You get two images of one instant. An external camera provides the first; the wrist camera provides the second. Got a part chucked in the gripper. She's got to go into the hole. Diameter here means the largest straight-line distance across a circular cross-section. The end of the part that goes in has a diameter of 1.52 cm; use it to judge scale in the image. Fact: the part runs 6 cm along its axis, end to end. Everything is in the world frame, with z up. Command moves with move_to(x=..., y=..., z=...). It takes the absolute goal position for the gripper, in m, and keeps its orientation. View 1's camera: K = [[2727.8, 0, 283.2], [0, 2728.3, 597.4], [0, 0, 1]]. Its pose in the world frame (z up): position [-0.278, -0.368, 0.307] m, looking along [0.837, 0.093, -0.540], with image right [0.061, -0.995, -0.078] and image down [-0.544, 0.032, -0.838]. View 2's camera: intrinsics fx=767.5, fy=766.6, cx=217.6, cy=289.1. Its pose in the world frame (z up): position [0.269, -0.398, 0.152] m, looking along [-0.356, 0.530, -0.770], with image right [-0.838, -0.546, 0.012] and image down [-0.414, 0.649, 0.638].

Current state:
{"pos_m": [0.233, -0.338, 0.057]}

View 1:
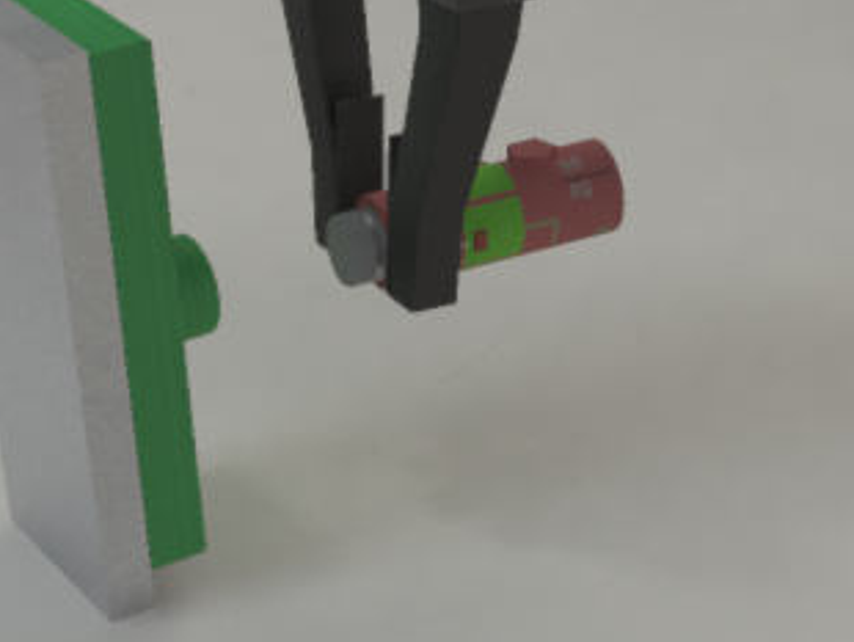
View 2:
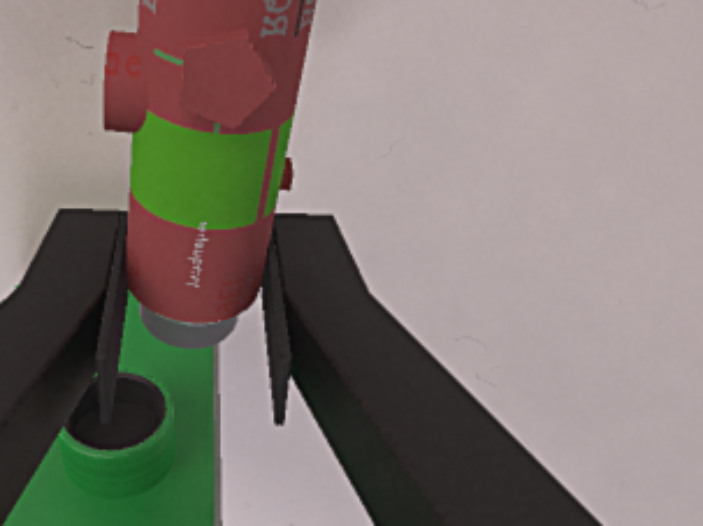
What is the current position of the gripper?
[0.233, -0.338, 0.057]
